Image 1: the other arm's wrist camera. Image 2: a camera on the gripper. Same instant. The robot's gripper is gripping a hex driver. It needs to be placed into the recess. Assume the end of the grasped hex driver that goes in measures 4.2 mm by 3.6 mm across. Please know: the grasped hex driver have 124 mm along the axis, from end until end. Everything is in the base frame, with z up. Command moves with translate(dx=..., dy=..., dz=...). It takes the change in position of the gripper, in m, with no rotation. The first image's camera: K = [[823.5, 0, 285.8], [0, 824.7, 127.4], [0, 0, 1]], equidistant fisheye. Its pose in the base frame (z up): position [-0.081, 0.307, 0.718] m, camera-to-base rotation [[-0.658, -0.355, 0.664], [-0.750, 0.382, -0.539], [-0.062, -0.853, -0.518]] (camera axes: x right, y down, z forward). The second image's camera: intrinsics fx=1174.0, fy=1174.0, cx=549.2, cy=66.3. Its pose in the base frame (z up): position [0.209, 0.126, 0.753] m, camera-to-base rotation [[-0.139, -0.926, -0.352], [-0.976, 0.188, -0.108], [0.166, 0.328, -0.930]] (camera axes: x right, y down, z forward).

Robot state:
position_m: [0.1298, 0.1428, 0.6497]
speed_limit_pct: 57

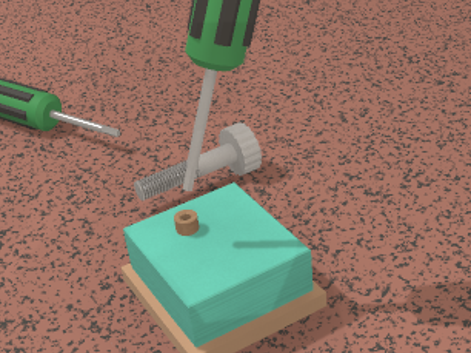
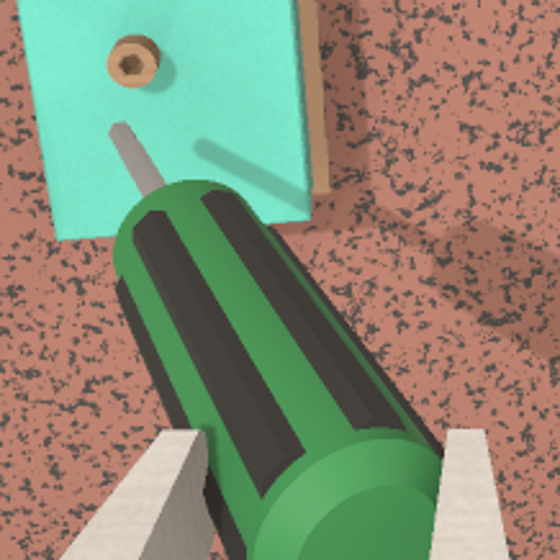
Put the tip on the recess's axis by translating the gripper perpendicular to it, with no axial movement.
translate(dx=0.0066, dy=-0.0011, dz=0.0000)
